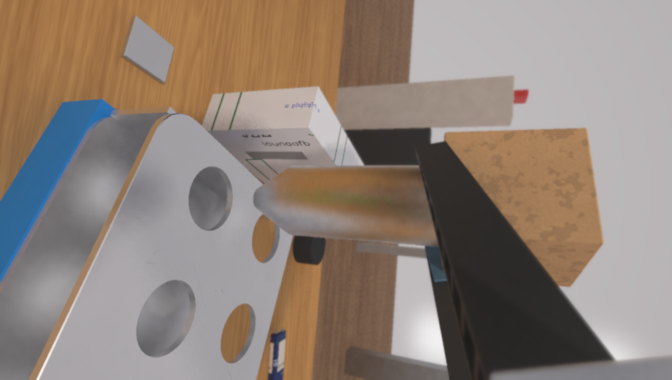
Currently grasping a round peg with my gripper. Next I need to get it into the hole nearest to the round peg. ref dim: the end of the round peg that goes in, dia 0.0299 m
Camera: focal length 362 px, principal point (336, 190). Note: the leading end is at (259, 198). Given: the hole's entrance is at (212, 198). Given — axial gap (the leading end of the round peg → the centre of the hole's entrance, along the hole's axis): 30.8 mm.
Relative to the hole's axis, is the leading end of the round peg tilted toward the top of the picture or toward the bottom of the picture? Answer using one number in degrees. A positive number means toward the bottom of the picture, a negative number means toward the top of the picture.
1

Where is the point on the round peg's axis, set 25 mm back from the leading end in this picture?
(310, 200)

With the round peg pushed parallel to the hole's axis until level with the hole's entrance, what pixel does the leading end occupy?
(204, 195)

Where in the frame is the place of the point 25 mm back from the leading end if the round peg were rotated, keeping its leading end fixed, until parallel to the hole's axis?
(310, 201)

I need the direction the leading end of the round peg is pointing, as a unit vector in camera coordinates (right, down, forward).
[-0.93, -0.03, 0.37]

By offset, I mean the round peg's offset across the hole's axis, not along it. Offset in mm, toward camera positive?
5.8 mm

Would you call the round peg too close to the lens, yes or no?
Yes

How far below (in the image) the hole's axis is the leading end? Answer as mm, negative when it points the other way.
-1.2

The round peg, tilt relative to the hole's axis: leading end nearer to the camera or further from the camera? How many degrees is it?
0°

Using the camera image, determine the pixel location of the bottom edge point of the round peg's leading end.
(258, 209)

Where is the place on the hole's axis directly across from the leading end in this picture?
(266, 201)

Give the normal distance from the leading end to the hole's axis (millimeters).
5.9 mm
